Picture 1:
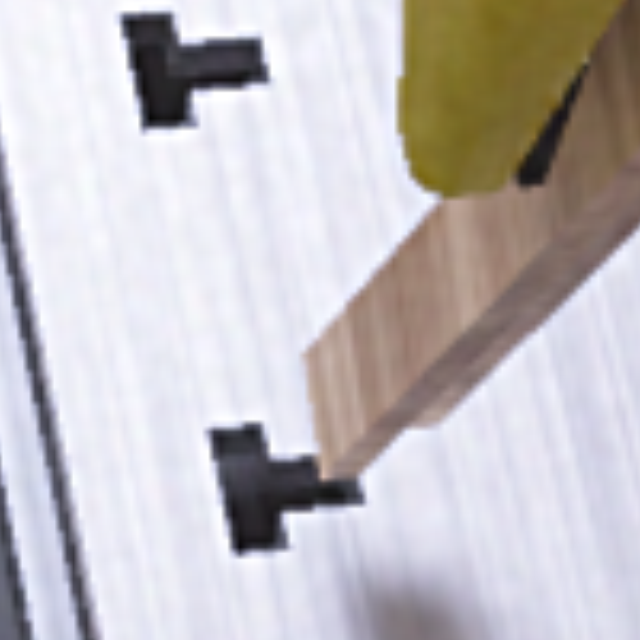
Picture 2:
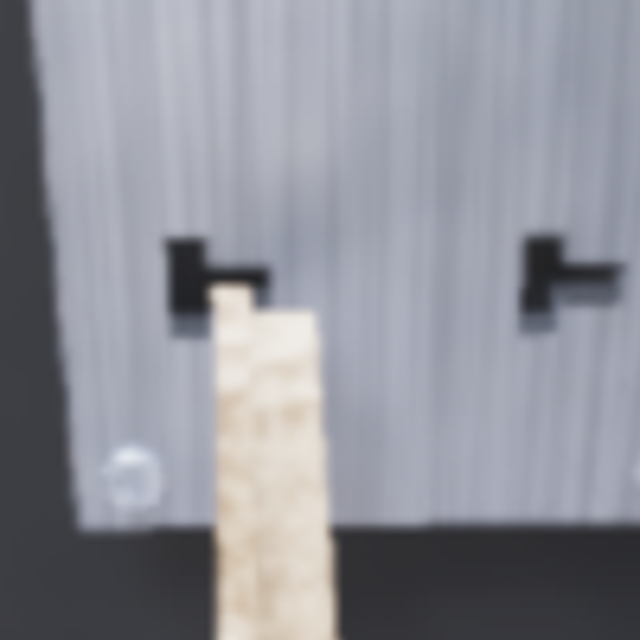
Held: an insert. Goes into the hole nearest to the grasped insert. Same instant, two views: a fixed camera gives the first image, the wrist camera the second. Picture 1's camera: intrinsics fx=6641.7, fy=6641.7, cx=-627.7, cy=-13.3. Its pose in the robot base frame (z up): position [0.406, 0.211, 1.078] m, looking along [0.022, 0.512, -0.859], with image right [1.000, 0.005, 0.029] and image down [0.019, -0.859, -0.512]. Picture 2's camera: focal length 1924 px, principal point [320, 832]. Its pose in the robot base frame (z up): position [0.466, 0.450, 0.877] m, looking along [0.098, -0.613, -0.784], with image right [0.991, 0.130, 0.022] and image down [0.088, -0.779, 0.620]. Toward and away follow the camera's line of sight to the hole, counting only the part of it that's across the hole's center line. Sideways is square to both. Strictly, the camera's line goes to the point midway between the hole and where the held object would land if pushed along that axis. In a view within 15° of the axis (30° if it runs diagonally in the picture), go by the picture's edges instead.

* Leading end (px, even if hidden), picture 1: [371, 412]
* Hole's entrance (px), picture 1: [290, 484]
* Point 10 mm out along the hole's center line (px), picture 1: [315, 407]
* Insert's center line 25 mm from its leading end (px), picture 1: [472, 307]
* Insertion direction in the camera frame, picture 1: [-0.03, 0.51, 0.86]
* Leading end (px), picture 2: [265, 322]
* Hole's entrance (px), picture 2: [219, 288]
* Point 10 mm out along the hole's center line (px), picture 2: [216, 339]
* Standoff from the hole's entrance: 7.8 mm
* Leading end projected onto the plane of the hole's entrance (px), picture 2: [265, 283]
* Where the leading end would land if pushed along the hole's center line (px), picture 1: [351, 472]
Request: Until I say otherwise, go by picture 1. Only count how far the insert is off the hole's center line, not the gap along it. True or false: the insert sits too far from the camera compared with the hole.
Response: True
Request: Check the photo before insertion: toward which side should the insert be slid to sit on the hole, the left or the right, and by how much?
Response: The left, 3.2 mm
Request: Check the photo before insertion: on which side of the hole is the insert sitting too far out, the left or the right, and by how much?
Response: The right, 3.2 mm
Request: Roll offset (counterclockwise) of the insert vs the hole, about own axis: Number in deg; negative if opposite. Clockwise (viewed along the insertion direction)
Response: 0
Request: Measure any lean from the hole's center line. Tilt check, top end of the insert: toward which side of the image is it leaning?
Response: Right
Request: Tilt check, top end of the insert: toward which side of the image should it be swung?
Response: Left
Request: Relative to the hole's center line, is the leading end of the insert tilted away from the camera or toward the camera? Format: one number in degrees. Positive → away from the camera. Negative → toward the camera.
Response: 12
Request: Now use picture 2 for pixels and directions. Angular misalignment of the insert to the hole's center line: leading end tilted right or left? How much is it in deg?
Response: 2 degrees left
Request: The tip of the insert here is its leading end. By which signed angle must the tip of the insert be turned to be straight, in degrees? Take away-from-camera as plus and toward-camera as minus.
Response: +14°
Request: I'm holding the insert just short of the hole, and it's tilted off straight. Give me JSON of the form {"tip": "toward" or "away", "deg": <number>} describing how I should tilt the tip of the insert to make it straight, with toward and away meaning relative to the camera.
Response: {"tip": "away", "deg": 14}
